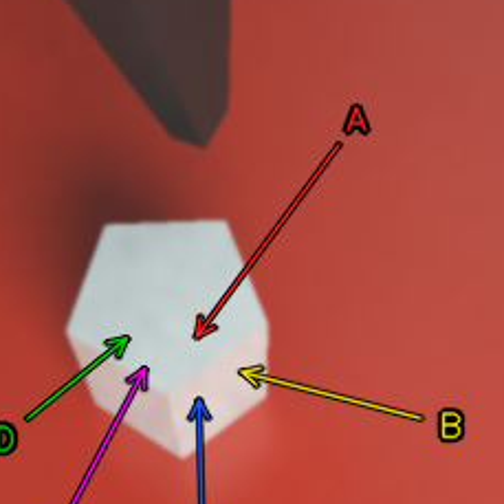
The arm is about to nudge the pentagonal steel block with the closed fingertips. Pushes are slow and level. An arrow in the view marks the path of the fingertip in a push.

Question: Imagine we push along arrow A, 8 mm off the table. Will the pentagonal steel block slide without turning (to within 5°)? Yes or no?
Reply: Yes
